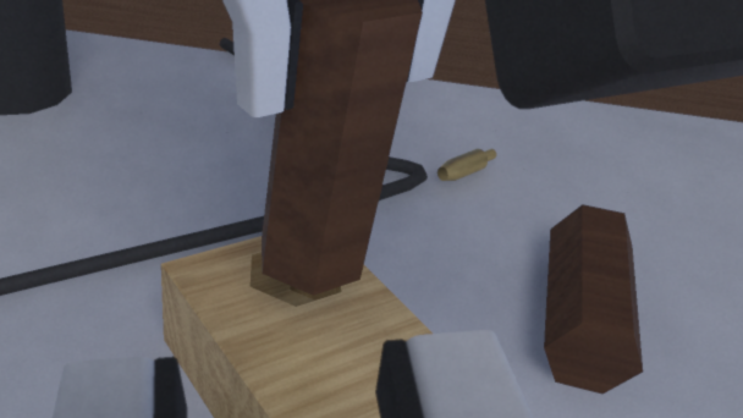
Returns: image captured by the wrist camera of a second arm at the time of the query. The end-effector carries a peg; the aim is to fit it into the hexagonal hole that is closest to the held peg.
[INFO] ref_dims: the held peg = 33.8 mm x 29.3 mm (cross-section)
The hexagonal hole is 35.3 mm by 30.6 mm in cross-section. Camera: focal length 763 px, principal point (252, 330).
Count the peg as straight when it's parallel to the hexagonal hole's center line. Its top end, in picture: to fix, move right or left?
left
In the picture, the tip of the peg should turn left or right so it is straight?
right
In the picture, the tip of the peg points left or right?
left
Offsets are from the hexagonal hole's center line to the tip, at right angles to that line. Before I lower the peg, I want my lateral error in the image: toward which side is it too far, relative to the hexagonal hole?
The right.
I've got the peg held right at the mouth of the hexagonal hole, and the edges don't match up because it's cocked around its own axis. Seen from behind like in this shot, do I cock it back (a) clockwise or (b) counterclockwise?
a
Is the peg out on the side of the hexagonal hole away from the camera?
No
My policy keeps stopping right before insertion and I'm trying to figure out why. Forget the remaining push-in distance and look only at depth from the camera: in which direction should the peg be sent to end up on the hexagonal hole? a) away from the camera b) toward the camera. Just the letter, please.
a
